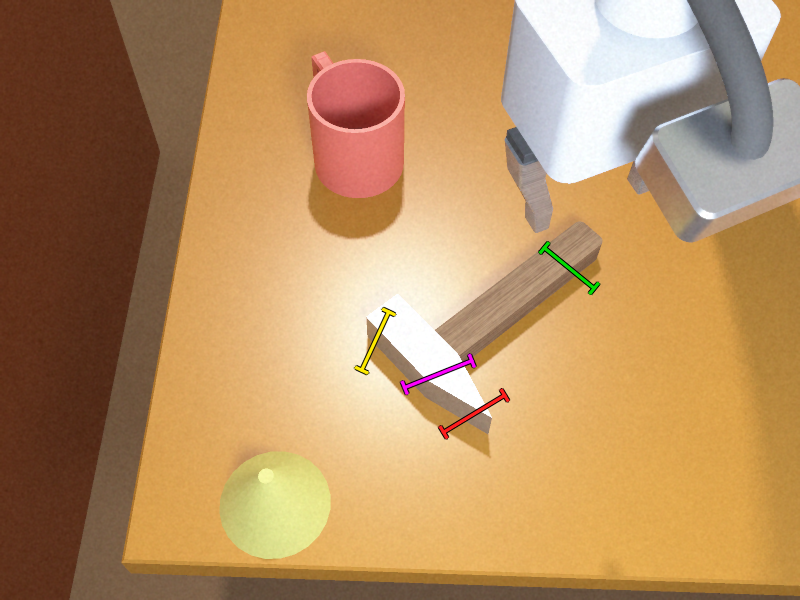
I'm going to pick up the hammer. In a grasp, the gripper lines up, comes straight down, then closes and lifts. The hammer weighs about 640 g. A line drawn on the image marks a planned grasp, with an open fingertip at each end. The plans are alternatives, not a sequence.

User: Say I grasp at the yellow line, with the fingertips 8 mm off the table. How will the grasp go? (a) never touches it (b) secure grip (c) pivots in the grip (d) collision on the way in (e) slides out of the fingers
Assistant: d

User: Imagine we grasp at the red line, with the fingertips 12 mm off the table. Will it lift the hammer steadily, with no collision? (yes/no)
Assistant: no
